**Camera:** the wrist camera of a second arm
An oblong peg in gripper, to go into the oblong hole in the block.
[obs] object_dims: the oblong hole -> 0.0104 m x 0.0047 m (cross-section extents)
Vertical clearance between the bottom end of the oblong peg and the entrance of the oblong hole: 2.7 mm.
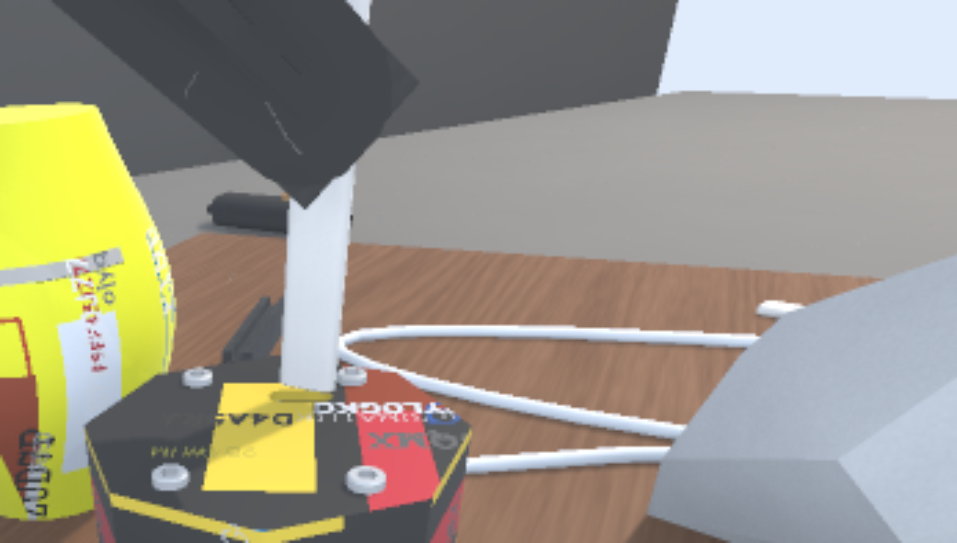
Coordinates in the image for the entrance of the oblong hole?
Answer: (300, 396)

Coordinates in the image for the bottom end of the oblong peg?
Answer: (307, 385)

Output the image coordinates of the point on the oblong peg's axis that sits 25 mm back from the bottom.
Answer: (318, 225)

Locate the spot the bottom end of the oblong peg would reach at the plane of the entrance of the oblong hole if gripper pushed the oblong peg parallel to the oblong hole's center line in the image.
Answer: (306, 401)

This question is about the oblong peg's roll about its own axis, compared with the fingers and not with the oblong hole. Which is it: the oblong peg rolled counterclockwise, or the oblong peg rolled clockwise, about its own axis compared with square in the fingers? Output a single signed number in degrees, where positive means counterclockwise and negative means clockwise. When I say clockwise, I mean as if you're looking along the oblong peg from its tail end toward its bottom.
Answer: -22

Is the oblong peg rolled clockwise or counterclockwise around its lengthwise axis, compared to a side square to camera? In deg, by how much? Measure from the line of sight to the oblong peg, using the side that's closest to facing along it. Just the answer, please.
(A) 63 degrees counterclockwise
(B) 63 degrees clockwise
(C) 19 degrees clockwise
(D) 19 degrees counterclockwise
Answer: C

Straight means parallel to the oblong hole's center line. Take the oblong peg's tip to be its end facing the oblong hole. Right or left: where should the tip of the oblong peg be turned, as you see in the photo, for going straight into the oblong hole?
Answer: right

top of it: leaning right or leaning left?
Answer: right

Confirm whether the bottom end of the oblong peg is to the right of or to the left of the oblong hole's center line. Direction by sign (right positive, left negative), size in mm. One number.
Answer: 1

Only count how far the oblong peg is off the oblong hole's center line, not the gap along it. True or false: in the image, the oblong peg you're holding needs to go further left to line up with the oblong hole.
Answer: True

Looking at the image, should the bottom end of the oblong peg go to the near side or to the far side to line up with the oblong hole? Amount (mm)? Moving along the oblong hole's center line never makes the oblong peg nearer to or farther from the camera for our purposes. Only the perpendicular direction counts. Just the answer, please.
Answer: Far side, 2 mm

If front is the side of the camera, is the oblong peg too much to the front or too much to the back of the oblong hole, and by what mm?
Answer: Too much to the front, 2 mm.

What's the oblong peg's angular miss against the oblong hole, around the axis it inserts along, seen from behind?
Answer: 22 degrees clockwise

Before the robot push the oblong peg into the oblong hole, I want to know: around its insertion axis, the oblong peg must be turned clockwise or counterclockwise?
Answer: Counterclockwise
